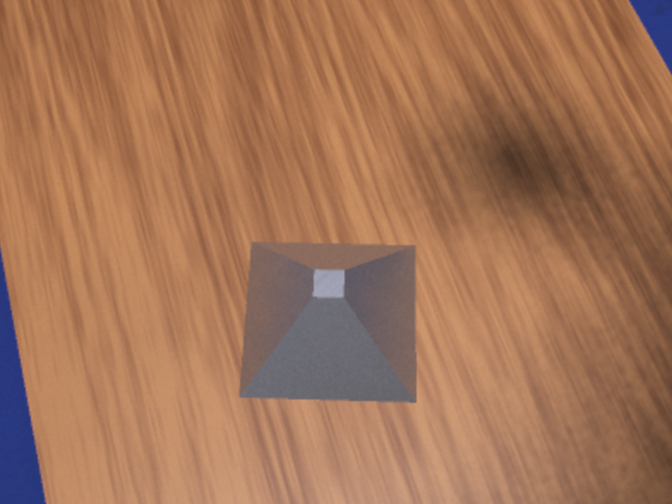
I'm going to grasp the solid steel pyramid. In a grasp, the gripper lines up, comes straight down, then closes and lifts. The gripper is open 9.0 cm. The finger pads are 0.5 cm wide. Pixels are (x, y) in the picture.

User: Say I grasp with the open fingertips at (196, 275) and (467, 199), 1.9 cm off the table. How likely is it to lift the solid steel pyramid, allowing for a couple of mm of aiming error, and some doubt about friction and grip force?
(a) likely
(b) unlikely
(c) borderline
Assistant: b
